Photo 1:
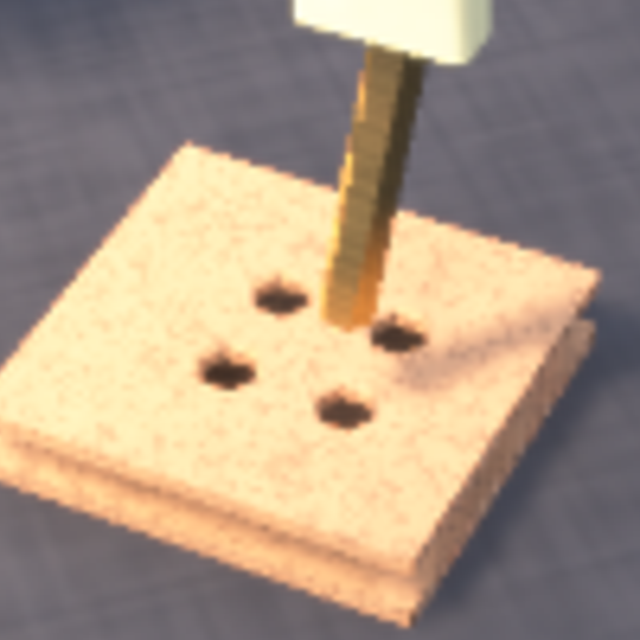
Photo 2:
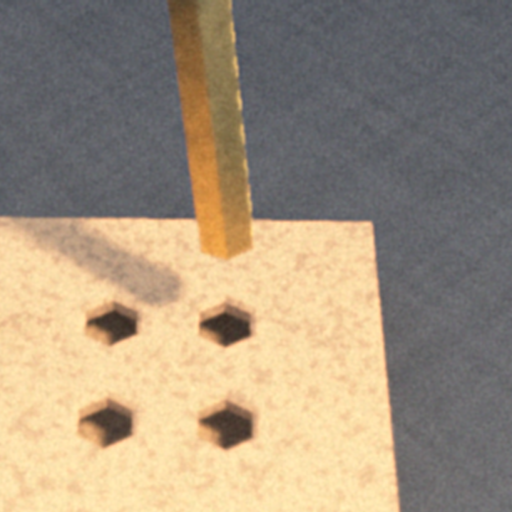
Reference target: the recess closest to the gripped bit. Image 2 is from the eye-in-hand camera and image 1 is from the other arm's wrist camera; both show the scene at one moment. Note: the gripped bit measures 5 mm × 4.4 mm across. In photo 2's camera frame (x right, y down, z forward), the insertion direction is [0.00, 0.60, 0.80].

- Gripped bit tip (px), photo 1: (345,315)
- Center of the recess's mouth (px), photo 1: (346,405)
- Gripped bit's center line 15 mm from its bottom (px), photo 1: (374,171)
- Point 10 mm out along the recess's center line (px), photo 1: (345,317)
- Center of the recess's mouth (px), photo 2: (225,321)
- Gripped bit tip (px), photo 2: (227,243)
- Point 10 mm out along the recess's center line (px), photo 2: (228,243)
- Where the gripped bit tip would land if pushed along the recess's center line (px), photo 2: (224,322)
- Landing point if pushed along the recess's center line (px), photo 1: (345,404)

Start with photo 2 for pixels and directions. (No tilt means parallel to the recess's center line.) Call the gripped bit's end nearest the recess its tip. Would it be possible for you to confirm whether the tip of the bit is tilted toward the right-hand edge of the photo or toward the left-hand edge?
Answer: It is tilted toward the right-hand edge.

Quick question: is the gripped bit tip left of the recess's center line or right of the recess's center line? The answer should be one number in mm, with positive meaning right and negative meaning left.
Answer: 0

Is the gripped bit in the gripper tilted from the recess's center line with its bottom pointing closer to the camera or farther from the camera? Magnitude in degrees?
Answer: 6° closer

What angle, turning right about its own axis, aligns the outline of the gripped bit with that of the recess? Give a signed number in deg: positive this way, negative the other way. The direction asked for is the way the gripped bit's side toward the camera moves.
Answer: -1

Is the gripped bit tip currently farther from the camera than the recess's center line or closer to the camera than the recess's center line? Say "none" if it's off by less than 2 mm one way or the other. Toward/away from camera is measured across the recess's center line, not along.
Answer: none
